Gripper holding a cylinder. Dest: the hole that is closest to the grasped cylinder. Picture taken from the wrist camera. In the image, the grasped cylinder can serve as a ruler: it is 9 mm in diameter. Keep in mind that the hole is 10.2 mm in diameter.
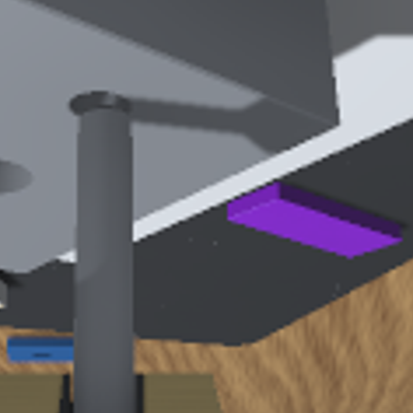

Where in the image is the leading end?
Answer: (105, 113)

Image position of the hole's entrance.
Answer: (99, 106)

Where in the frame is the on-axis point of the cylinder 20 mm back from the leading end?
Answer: (104, 228)

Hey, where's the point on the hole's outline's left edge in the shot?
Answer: (69, 106)

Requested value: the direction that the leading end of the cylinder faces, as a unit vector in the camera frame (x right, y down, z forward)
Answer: [-0.01, -0.90, 0.44]

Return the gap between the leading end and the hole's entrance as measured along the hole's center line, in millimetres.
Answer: 1.2

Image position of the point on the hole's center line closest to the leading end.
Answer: (99, 113)

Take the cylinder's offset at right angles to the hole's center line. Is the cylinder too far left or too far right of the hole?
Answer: right

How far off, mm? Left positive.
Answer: -0.9 mm

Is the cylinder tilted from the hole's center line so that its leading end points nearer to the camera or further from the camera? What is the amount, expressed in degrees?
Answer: 2° nearer

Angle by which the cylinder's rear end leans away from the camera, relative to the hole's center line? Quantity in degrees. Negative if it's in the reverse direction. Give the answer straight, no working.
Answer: +2
